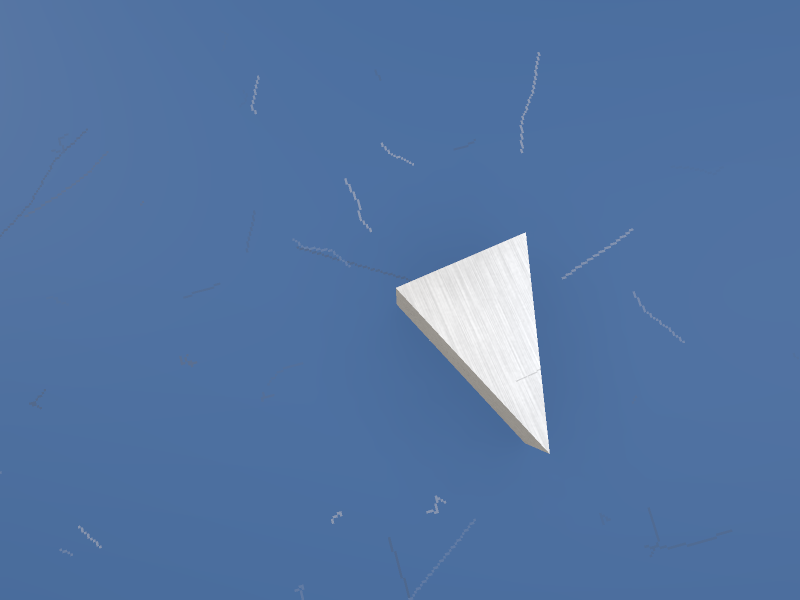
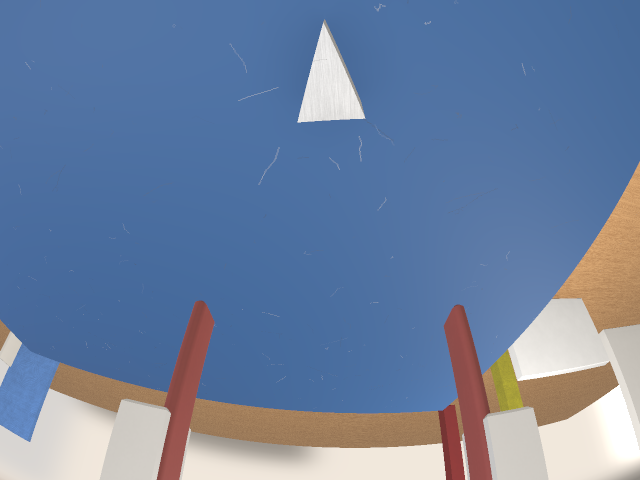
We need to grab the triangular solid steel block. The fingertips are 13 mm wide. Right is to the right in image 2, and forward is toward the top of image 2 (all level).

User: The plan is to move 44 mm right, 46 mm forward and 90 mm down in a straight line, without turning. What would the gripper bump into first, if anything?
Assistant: Nothing
